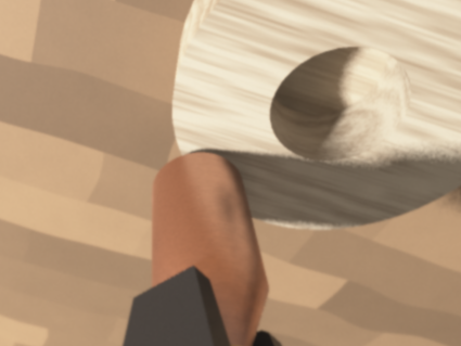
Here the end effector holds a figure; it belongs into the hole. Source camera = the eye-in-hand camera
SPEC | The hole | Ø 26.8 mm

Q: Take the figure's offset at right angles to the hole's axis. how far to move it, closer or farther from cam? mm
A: closer, 16 mm
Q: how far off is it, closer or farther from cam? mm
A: farther, 16 mm
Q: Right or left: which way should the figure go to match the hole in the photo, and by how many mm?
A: Right, 31 mm
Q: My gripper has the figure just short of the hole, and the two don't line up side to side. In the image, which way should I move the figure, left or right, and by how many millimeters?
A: Right, 31 mm
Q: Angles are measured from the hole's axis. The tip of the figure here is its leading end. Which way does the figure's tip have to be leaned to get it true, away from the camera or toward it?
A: Toward
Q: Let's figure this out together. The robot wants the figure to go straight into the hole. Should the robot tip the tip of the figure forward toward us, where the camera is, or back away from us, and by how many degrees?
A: Forward toward us, 4 degrees.
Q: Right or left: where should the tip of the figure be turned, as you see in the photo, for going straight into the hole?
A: right
